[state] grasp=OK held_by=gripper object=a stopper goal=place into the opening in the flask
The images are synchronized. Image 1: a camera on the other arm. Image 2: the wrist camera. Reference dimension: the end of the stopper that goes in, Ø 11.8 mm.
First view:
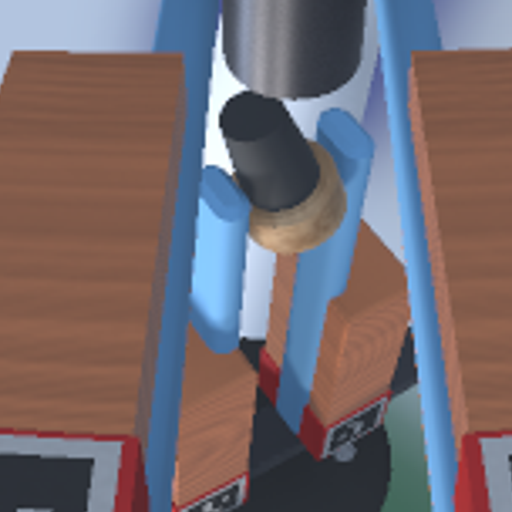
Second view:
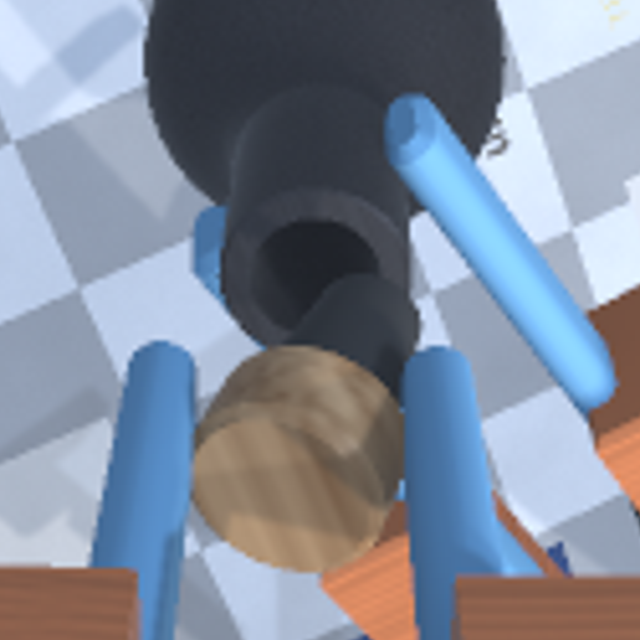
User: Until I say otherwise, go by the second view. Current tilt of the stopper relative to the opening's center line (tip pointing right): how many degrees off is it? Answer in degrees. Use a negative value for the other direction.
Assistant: 16
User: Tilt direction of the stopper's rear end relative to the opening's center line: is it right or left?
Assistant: Left
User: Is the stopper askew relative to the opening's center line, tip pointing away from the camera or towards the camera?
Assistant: Towards
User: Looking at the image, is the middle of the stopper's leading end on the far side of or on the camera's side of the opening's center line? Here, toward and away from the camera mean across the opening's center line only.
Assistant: Camera's side
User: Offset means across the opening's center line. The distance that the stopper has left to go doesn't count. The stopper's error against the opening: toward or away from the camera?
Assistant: Toward
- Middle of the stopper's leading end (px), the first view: (251, 114)
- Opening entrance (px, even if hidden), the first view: (292, 51)
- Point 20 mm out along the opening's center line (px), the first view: (288, 149)
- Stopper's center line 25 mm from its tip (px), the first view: (295, 208)
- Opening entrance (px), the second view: (315, 278)
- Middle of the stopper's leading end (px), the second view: (370, 319)
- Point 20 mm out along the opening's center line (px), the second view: (310, 390)
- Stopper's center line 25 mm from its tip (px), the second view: (282, 491)
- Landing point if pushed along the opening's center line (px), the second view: (369, 259)
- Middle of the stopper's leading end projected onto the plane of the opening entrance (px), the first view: (251, 56)
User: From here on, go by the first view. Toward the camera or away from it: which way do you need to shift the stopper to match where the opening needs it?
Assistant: Away
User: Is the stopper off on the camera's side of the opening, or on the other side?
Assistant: the camera's side
